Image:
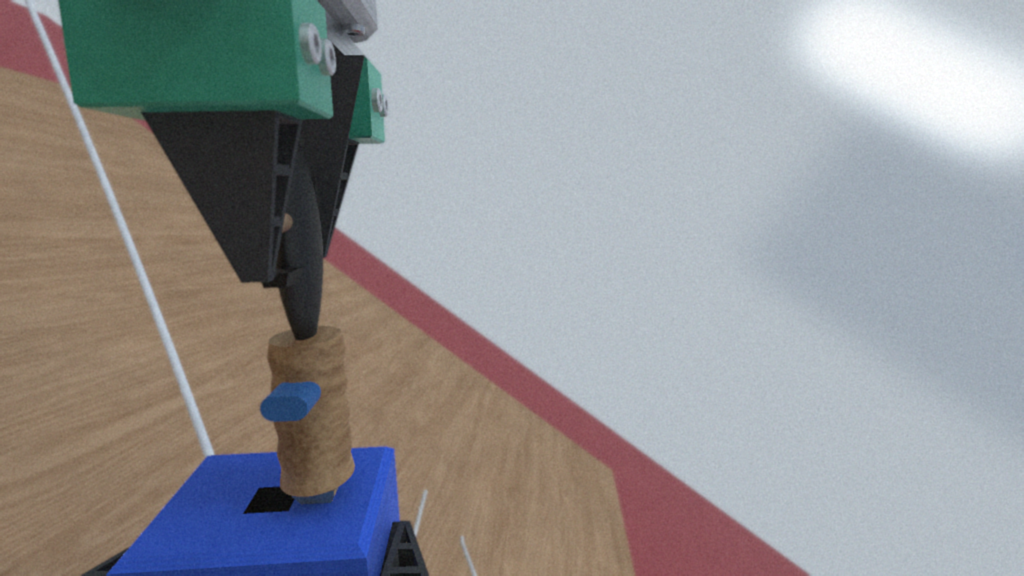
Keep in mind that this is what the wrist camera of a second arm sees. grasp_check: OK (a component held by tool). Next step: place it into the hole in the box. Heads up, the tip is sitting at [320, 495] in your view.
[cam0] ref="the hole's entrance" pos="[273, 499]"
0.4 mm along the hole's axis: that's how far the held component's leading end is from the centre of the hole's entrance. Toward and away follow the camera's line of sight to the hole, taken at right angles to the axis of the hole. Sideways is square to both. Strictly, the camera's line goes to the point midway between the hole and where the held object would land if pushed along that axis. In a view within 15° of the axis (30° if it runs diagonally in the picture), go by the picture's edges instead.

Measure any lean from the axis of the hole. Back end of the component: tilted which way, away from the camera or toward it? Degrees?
Away from the camera, 4°

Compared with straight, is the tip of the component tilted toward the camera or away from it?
The tip is tilted 4° toward the camera.

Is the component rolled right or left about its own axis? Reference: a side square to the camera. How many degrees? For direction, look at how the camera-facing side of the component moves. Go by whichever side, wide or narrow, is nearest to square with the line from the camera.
18 deg left

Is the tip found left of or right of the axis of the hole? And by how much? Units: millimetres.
9.6 mm right

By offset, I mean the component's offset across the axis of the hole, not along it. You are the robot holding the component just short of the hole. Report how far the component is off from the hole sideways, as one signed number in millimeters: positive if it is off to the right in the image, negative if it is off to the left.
+9.6 mm

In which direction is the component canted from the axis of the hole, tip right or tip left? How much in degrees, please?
1 deg left
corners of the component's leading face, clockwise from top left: [309, 489], [338, 487], [331, 502], [301, 504]
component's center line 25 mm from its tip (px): [310, 387]
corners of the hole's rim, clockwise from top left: [258, 487], [301, 485], [288, 511], [242, 514]
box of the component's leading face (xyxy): [301, 487, 338, 504]
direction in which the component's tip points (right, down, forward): [0.02, 0.98, 0.17]
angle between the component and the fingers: 0 deg
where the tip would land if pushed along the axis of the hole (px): [320, 497]
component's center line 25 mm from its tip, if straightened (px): [308, 391]
